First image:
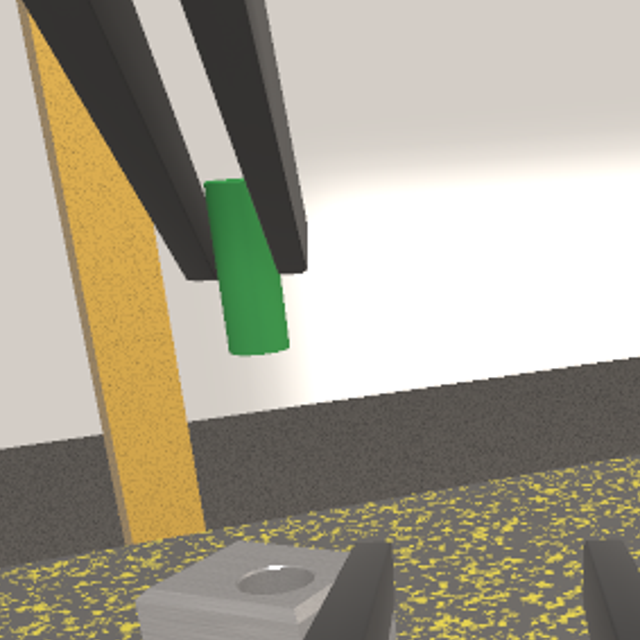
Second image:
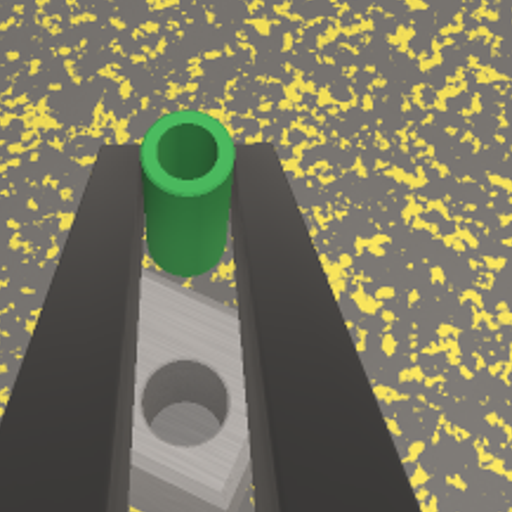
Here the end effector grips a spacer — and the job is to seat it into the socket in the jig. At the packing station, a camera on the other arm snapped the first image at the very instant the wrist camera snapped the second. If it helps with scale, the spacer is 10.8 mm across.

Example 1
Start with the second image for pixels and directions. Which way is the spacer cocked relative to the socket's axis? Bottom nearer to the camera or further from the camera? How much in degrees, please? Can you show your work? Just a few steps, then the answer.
If it were straight, the spacer would be seen about 22° from end-on
It's seen about 20° from end-on
Its upper end leans 22 - 20 = 2° nearer to the camera, so its bottom points further from the camera
=> Further, 2 degrees

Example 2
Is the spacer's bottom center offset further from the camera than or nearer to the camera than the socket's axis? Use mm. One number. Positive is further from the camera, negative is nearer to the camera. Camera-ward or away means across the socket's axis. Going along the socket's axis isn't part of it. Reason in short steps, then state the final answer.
The second image: bottom at (186, 239), socket at (185, 401)
The first image: bottom at (259, 349), socket at (276, 579)
Let g be the gap along the axis, d the offset away from the second image's camera, and s the offset to the right in the second image
s ≈ 0.3 mm
In the second image it looks 21.6 mm out along the axis: 0.25 g + 0.97 d = 21.6
In the first image it looks 41.0 mm out along the axis: 0.94 g + 0.34 d - 0.08 s = 41.0
Solving: g = 39.2 mm, d = 12.2 mm
=> 12.2

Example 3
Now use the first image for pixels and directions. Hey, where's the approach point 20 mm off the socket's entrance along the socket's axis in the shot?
(260, 472)

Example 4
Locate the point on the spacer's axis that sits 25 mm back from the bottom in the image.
(238, 201)

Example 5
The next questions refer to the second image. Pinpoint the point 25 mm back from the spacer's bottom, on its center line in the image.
(187, 163)

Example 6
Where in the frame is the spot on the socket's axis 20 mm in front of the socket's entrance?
(184, 366)

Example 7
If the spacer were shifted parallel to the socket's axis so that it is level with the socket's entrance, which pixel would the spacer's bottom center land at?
(186, 328)

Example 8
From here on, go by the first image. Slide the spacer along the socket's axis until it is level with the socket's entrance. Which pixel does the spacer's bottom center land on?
(288, 556)
